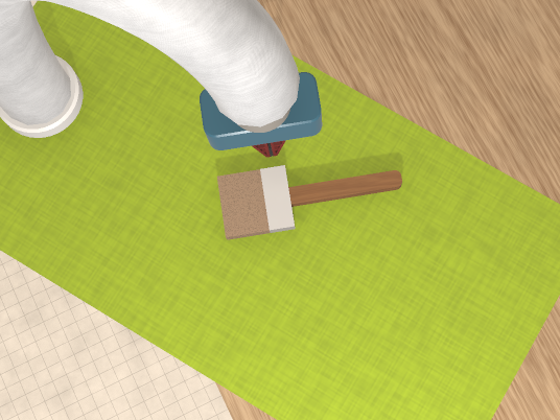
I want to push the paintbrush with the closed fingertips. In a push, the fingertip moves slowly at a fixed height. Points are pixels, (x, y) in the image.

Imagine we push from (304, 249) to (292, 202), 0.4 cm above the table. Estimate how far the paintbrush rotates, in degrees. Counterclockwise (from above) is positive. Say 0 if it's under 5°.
0
